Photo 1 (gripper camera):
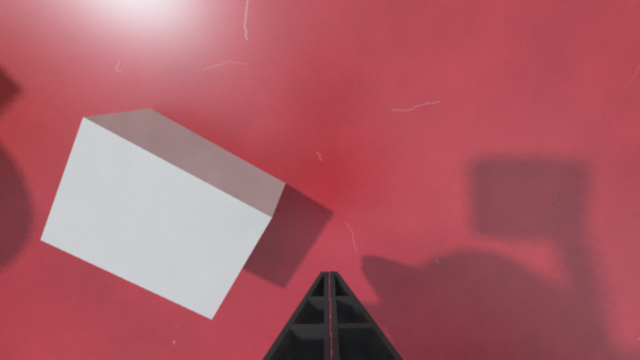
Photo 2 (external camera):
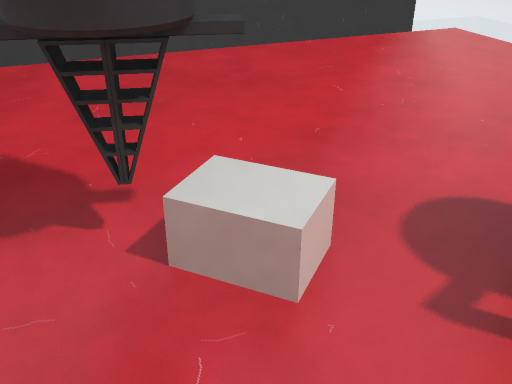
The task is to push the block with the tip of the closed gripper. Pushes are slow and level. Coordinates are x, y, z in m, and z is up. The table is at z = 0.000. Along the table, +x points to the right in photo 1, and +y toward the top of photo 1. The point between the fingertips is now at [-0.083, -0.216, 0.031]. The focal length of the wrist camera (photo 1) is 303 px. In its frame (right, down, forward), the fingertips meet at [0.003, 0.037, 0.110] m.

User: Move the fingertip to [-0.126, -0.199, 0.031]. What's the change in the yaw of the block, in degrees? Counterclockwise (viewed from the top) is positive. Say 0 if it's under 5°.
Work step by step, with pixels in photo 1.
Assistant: The push goes from [329, 281] to [205, 237].
In photo 1, it goes mostly left.
The center of mass is at [179, 207]. Projected to the push's height, it's at [162, 222].
The push's line passes through the center of mass.
Pushing left, through the center of mass, slides it with almost no turn.
Answer: 0
